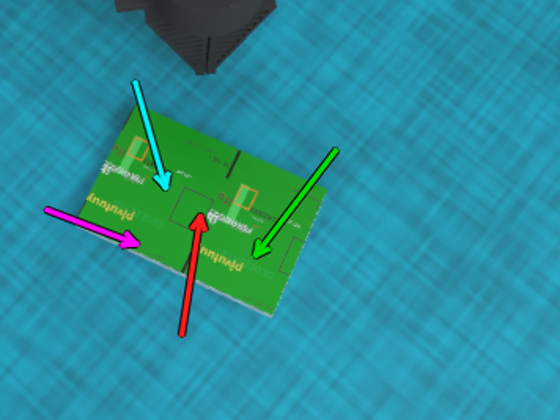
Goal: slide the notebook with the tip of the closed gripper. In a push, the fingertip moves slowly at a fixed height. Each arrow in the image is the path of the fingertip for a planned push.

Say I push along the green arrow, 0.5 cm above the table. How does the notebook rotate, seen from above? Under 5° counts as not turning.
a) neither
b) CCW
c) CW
c
